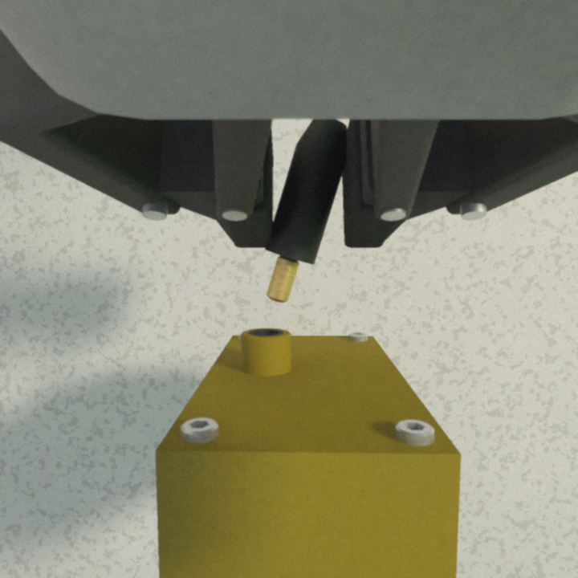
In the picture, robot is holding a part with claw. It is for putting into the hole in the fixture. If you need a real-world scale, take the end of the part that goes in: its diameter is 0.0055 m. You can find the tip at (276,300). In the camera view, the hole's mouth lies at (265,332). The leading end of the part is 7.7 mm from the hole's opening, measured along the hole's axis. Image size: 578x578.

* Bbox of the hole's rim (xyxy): [253, 330, 278, 335]
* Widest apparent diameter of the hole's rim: 25 px
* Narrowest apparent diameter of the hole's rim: 5 px
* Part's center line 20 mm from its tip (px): (300,220)
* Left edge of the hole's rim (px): (253,332)
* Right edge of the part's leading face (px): (283,302)
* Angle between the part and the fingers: 71 degrees
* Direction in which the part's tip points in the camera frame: [-0.29, 0.95, 0.10]
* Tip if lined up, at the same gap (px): (265,301)
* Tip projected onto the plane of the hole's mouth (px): (276,331)
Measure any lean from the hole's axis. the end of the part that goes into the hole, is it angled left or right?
left
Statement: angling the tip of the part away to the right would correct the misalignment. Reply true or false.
true
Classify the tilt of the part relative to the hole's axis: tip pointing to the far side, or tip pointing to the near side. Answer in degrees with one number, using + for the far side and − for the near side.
1
